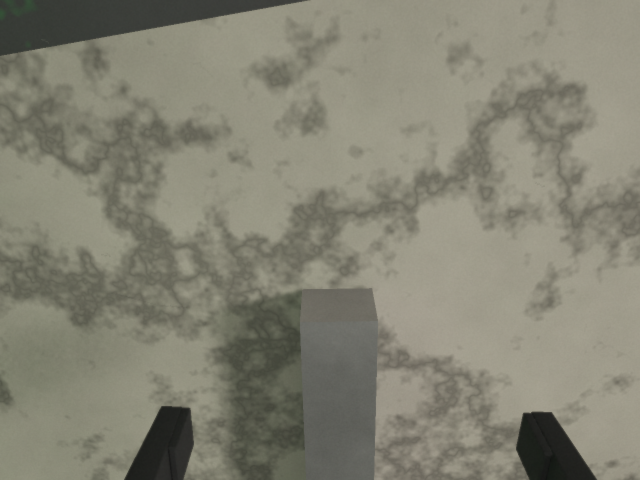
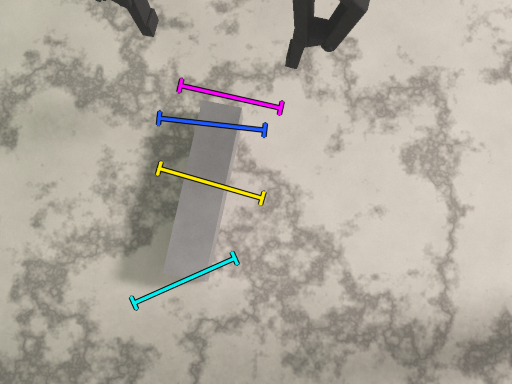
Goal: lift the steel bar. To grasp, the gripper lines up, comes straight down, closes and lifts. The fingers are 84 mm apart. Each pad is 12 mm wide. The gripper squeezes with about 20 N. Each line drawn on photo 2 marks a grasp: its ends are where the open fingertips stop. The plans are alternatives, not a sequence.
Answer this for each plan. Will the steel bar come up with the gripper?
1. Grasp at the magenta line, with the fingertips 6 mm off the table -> No
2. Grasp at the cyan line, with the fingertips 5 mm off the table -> No
